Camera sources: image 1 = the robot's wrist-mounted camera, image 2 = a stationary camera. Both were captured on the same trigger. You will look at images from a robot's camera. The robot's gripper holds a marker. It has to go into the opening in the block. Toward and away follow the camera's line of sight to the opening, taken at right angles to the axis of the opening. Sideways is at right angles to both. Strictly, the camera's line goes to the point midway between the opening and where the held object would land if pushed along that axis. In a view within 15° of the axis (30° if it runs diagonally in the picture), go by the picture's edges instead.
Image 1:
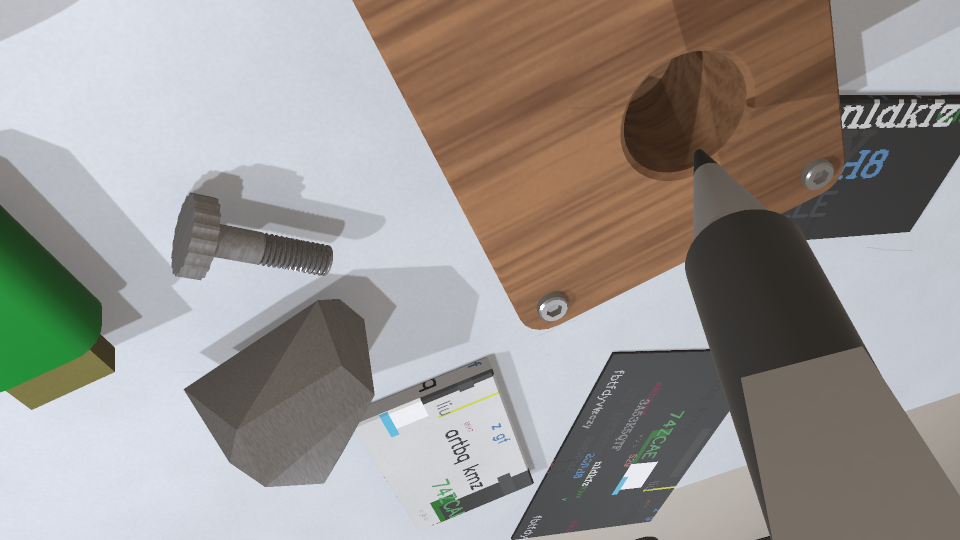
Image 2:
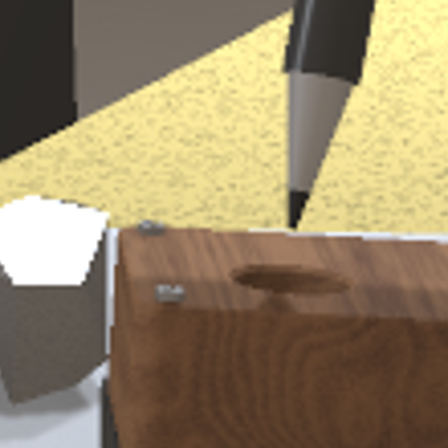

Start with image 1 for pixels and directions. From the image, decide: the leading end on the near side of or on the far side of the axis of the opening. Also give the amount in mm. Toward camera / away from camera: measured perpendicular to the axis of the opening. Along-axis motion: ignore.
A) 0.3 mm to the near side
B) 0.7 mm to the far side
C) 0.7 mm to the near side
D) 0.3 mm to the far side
C
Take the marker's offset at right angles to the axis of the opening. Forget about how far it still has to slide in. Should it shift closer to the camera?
No
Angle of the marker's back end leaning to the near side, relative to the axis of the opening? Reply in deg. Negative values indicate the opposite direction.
+13.1
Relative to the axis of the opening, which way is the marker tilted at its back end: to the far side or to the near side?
near side
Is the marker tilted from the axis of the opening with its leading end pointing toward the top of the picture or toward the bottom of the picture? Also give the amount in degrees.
10.0° up
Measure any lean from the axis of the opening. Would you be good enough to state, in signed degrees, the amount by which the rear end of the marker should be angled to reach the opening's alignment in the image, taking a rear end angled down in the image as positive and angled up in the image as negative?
-10.0°
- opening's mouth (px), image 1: [688, 117]
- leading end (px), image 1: [699, 153]
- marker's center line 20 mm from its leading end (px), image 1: [734, 235]
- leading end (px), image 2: [292, 228]
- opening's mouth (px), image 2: [291, 279]
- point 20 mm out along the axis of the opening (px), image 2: [301, 157]
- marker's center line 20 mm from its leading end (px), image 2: [315, 107]
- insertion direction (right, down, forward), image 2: [-0.07, 0.96, 0.26]
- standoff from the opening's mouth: 7.7 mm
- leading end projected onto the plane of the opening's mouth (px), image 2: [288, 275]
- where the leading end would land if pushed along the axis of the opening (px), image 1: [673, 127]
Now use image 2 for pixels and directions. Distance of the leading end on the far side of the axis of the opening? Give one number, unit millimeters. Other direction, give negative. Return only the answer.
+2.4
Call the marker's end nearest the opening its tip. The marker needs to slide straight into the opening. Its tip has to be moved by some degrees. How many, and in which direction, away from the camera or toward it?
15.3 degrees, away from the camera.
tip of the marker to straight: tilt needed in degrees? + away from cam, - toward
+15.3°
